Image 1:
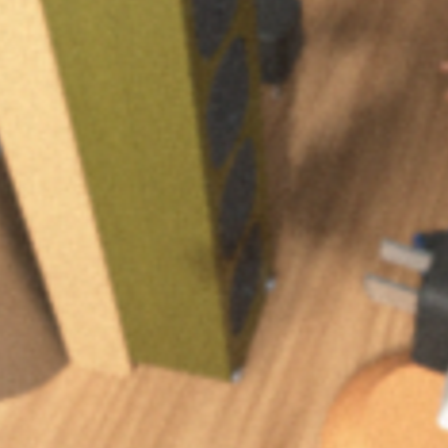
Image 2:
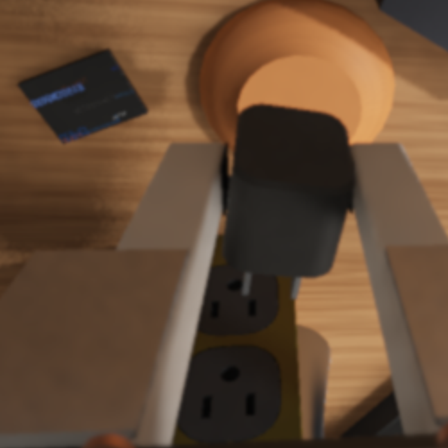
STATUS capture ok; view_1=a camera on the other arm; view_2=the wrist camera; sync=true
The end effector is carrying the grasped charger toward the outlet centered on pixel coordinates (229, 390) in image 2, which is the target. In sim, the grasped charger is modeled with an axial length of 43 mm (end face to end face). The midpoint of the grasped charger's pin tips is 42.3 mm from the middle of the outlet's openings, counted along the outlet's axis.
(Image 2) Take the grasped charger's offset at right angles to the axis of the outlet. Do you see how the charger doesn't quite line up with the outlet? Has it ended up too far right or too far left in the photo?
It's ended up too far right.
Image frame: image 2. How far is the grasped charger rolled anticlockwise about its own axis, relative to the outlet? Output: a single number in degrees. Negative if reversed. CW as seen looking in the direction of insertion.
-1.5
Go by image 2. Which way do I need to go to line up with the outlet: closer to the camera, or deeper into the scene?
Closer to the camera.
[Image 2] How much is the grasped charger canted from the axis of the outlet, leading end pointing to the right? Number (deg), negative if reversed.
-8.9
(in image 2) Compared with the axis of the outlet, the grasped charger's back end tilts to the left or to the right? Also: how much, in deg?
Right, 8.9°
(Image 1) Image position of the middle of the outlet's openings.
[239, 198]
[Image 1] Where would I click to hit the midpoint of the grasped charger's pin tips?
[372, 277]
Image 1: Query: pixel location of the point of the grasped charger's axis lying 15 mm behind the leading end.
[424, 294]
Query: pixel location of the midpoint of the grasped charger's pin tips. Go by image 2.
[270, 274]
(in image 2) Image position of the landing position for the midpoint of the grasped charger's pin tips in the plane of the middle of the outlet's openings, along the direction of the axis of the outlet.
[273, 370]
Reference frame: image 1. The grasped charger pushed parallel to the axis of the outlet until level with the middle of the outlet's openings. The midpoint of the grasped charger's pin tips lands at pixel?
[225, 248]
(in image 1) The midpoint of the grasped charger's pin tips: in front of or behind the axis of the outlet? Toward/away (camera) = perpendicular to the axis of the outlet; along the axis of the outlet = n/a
In front
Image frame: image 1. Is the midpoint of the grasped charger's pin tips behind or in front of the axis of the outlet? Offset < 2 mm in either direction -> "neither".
In front
